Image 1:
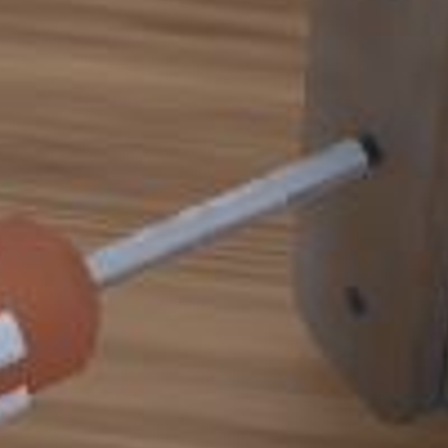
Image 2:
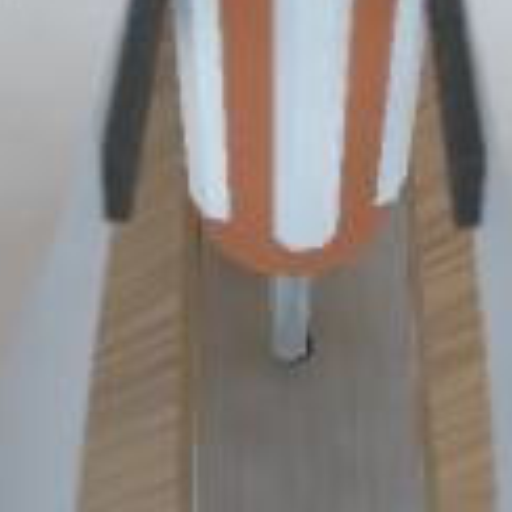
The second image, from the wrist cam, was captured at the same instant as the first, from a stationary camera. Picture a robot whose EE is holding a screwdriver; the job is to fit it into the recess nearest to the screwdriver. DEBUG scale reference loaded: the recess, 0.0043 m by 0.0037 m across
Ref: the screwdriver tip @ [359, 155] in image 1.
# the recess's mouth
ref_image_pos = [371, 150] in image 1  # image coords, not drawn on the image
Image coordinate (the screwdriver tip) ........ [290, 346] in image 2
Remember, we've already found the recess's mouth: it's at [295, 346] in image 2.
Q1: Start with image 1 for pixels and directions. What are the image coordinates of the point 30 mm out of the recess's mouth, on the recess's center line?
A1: [116, 262]
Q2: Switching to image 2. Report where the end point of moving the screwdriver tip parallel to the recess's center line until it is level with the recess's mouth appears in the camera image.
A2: [289, 352]
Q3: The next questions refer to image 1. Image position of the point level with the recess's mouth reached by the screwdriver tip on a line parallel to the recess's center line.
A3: [374, 148]
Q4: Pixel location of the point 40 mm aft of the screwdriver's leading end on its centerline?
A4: [13, 307]
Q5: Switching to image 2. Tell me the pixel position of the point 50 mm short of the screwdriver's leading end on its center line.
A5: [294, 106]
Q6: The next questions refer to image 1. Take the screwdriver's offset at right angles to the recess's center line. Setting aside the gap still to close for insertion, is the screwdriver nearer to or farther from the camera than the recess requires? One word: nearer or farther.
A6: nearer
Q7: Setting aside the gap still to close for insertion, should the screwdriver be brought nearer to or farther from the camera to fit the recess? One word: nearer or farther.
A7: farther
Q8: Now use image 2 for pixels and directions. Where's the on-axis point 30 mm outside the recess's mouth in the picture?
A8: [298, 222]
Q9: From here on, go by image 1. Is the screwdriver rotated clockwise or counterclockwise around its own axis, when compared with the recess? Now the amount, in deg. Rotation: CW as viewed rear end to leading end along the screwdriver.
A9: Hard to tell from this view: somewhere between 7.0° clockwise and 23.0° counterclockwise. A closer look or another angle would help.
